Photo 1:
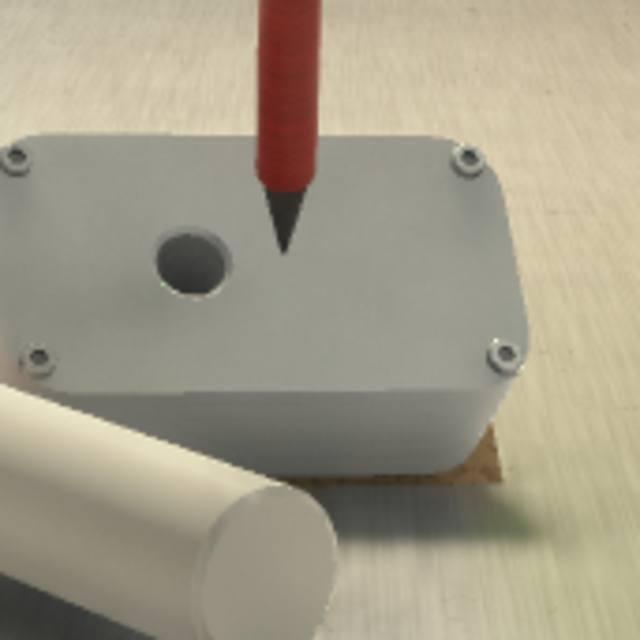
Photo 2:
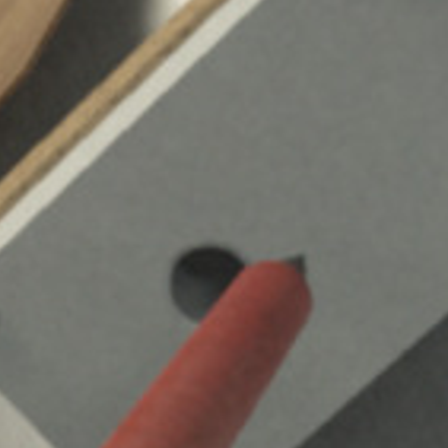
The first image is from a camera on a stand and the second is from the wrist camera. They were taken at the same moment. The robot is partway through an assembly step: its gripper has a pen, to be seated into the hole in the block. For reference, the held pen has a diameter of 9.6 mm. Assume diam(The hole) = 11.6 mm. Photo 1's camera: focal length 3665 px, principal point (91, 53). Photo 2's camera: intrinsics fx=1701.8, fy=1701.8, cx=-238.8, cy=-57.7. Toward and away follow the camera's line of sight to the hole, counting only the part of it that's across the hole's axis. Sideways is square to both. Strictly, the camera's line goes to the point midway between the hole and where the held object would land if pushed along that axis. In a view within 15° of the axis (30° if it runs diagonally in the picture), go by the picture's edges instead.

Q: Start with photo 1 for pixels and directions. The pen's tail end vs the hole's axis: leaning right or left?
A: left
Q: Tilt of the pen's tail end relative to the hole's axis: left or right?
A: left
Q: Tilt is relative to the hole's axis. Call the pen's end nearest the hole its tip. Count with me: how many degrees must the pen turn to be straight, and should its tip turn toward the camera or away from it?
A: 3 degrees, away from the camera.
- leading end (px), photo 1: (283, 252)
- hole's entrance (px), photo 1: (192, 261)
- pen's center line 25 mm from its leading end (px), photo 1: (286, 152)
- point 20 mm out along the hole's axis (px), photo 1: (217, 198)
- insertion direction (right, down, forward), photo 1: [-0.18, 0.55, 0.82]
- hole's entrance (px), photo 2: (211, 288)
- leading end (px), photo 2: (301, 257)
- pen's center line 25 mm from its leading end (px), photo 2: (266, 307)
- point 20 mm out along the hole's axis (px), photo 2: (216, 327)
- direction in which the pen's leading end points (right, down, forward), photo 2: [0.45, -0.08, 0.89]
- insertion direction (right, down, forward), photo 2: [0.22, -0.06, 0.97]
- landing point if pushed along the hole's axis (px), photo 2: (296, 242)
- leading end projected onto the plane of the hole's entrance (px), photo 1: (271, 279)
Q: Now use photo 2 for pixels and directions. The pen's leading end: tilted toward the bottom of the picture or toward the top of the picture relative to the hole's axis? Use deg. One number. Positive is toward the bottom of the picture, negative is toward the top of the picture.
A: -1
